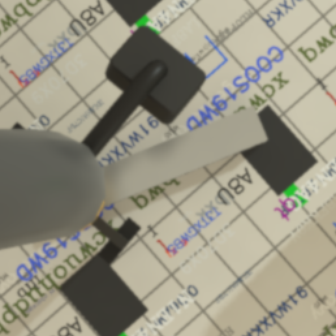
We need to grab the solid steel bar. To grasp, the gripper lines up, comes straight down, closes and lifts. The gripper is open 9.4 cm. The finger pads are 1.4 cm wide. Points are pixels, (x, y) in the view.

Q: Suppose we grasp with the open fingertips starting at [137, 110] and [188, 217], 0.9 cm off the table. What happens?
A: It's held firmly, and lifts cleanly.
